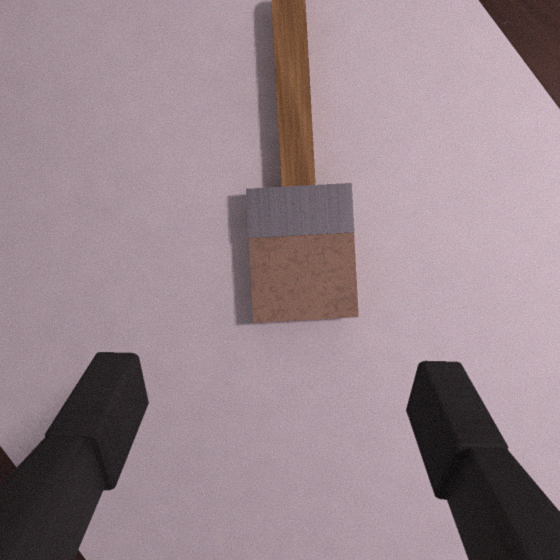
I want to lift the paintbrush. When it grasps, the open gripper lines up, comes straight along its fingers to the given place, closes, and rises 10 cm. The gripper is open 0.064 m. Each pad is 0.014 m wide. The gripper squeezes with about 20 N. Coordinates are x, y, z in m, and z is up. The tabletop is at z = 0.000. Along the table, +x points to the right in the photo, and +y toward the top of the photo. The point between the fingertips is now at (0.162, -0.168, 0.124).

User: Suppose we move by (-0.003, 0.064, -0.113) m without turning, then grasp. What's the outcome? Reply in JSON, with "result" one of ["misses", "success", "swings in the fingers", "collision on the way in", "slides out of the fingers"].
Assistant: {"result": "collision on the way in"}
